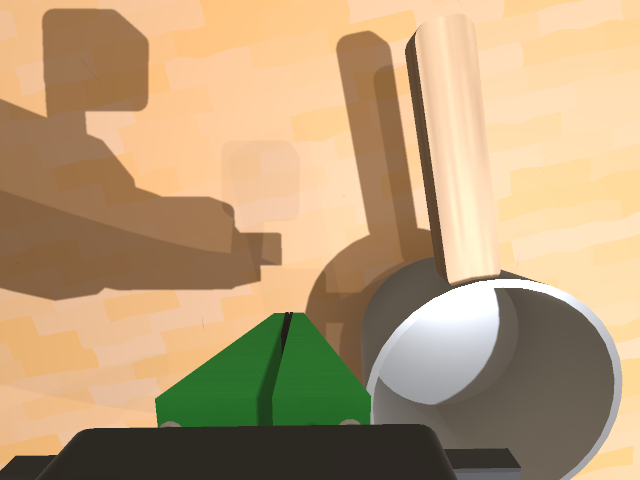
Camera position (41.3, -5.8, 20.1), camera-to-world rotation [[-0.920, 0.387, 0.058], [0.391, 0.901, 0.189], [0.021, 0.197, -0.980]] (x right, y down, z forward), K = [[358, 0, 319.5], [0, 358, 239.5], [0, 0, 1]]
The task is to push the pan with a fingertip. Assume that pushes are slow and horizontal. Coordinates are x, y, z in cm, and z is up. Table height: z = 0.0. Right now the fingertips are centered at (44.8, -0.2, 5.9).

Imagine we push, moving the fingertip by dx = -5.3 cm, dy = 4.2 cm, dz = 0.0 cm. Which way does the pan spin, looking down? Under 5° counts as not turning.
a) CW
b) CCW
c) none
c

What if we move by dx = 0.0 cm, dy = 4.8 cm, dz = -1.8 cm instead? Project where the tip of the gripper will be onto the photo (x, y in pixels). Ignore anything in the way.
(330, 393)

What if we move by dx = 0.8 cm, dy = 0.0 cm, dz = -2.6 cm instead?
(278, 309)

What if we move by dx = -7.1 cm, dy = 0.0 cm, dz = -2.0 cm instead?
(430, 251)

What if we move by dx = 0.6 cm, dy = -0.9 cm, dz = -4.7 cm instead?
(278, 279)
